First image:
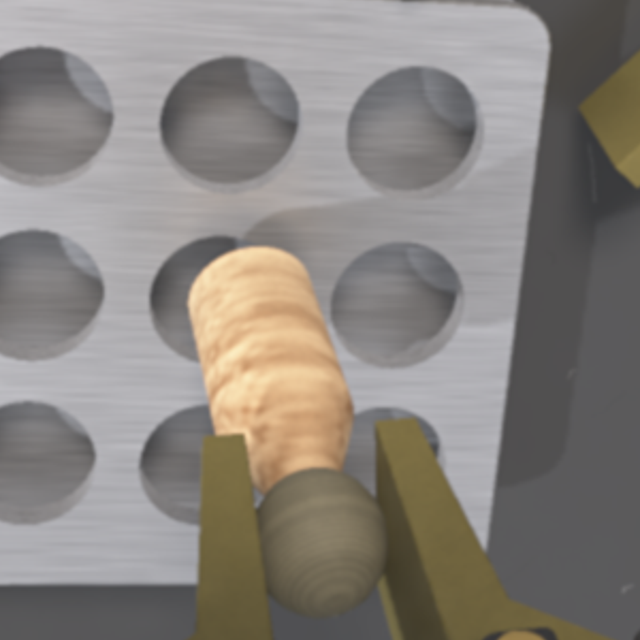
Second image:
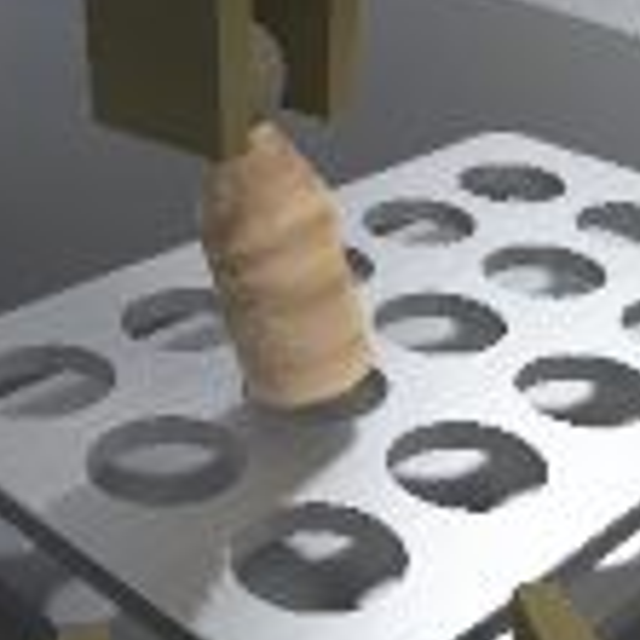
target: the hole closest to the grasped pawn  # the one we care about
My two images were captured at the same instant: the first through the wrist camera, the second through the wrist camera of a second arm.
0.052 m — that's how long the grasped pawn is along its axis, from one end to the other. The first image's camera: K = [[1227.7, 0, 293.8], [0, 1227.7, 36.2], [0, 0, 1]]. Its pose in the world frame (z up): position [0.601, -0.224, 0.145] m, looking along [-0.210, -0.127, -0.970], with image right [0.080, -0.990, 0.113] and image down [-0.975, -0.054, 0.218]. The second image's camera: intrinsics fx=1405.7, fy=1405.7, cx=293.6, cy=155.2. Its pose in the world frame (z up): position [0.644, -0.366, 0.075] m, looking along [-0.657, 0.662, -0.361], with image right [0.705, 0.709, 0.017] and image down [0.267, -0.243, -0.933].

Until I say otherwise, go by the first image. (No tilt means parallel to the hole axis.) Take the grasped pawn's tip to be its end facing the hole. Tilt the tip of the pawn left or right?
Right
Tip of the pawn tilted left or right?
Left
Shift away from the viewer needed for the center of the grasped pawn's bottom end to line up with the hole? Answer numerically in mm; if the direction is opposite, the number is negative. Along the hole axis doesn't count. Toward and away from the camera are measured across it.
+2.2
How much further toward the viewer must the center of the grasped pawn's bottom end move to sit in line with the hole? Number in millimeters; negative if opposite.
-2.2
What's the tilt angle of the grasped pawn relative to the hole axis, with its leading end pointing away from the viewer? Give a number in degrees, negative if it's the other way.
-17
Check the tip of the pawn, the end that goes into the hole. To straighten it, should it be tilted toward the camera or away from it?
Away from it
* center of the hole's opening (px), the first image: [218, 301]
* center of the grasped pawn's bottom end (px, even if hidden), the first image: [249, 294]
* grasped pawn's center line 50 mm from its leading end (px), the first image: [330, 583]
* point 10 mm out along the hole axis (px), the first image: [222, 330]
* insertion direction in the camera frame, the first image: [-0.11, -0.22, 0.97]
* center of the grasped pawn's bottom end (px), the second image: [311, 376]
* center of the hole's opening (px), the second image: [315, 384]
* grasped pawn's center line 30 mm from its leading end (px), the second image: [252, 176]
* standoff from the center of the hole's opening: 4.4 mm
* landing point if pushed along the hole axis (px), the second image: [310, 403]
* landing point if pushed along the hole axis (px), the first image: [247, 282]
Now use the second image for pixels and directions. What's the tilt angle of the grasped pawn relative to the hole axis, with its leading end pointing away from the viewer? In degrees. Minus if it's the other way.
-5
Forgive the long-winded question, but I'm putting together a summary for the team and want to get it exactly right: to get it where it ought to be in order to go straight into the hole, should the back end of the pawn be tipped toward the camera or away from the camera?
Toward
